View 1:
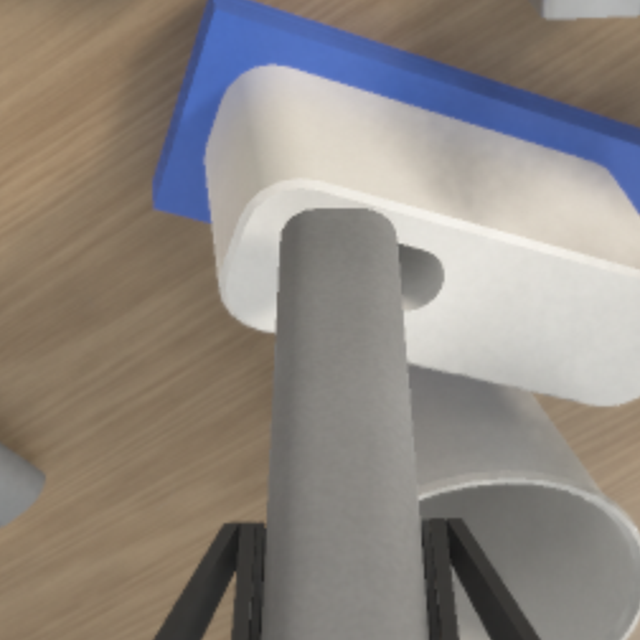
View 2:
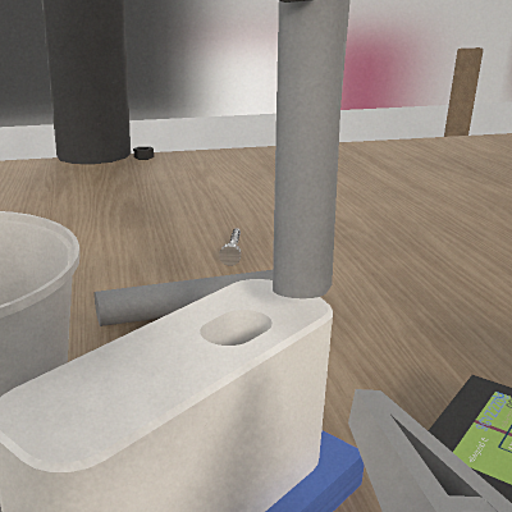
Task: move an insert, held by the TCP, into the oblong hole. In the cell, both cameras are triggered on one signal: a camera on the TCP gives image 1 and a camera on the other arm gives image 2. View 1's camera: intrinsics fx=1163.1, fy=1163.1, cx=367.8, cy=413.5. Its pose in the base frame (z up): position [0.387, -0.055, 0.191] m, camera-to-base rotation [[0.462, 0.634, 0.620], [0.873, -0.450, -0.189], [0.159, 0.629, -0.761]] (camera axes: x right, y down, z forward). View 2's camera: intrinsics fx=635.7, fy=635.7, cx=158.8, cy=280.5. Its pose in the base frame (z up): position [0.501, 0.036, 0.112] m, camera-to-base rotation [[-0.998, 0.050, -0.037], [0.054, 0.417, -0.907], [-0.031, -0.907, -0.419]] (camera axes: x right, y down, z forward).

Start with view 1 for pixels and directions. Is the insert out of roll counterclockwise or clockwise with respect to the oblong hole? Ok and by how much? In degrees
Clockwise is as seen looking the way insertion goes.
22 deg counterclockwise

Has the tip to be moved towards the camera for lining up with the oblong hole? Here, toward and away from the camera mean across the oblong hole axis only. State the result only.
No

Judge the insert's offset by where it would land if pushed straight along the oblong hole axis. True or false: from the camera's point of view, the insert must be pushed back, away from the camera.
True

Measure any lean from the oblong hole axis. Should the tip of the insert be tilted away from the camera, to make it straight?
Yes

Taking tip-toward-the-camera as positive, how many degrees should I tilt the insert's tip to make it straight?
-2 degrees

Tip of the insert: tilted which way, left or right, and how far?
8° to the right

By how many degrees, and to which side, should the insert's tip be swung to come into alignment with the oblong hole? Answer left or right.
8 degrees, left

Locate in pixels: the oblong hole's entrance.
(391, 276)

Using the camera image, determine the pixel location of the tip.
(338, 241)

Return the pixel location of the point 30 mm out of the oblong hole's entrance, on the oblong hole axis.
(432, 403)

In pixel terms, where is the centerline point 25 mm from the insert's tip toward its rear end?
(340, 361)

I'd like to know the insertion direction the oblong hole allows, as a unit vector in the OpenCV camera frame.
[-0.16, -0.63, 0.76]

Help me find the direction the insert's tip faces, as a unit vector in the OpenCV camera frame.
[-0.03, -0.68, 0.73]

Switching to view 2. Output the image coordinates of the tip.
(302, 286)

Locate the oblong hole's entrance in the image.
(236, 326)

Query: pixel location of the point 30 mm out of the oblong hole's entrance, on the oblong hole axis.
(239, 181)

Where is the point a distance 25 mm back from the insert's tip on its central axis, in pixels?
(307, 160)

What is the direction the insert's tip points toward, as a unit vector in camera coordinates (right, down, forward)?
[0.03, 0.96, 0.28]

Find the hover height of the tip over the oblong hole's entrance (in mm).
7.0

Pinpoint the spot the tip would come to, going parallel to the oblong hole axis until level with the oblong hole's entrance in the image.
(300, 317)

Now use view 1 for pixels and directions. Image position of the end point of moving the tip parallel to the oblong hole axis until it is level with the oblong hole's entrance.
(331, 215)
